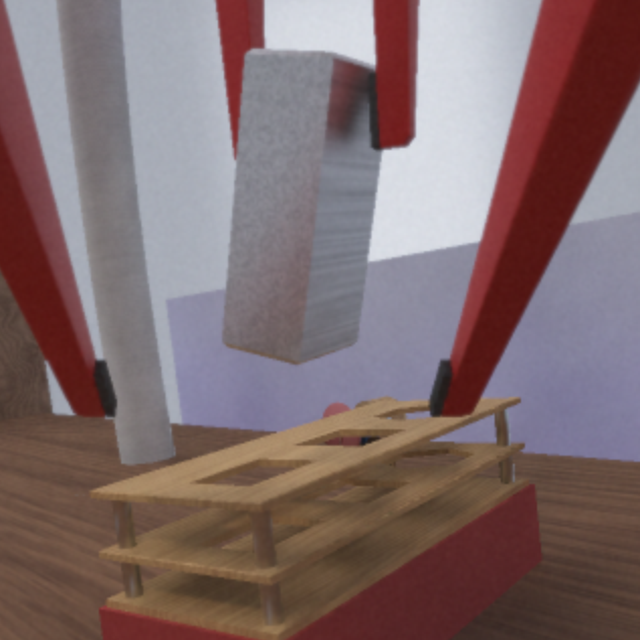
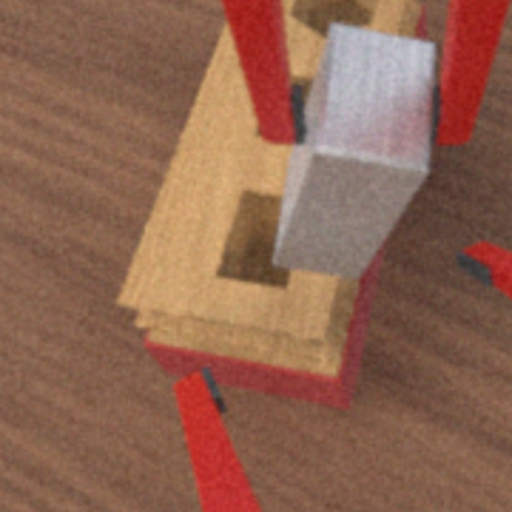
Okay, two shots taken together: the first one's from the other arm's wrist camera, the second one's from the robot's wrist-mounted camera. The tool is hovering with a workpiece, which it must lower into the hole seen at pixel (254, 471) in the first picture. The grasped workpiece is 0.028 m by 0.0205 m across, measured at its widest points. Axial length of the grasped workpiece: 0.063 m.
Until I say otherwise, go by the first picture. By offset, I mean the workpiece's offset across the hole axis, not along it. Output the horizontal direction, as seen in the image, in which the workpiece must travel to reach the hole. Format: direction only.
left

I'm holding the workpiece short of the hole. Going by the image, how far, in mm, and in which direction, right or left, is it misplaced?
12.9 mm, right

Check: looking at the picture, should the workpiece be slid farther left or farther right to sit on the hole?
Farther left

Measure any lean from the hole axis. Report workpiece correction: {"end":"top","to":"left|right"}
{"end":"top","to":"left"}

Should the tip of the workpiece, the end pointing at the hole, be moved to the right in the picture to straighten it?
Yes

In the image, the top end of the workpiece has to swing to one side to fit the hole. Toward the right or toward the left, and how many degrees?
Toward the left, 12°

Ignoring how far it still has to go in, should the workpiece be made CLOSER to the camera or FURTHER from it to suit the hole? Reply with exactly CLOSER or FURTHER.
FURTHER

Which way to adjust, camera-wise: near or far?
Far.

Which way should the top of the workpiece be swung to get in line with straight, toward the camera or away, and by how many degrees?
Away from the camera, 12°
